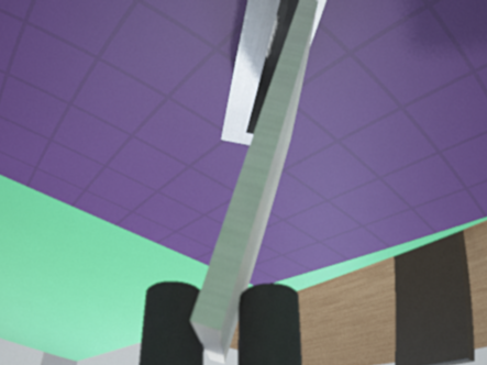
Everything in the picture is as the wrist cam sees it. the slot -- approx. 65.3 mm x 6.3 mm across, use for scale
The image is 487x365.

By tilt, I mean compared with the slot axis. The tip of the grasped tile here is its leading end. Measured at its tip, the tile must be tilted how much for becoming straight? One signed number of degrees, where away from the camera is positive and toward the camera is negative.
+4°

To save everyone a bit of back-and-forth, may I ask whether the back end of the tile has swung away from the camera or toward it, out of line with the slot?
Away

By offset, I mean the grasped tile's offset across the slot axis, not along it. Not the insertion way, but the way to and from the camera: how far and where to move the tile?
6 mm farther from the camera

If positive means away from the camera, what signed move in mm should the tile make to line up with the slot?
+6 mm

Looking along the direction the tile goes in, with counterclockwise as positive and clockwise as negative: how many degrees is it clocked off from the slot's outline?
7°

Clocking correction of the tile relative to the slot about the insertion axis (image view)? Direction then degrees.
CW 7 deg

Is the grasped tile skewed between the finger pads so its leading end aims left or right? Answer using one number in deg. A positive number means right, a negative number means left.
+16

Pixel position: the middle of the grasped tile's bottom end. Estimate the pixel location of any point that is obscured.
(295, 79)

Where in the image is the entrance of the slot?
(270, 74)

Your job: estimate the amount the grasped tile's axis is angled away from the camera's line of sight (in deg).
44

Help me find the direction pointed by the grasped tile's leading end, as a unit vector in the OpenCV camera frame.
[0.30, -0.91, 0.30]

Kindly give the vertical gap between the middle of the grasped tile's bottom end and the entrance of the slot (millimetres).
9

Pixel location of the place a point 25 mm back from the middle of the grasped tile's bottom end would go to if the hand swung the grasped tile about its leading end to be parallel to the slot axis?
(293, 135)

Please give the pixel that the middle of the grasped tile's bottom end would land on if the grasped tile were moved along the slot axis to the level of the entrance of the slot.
(295, 63)
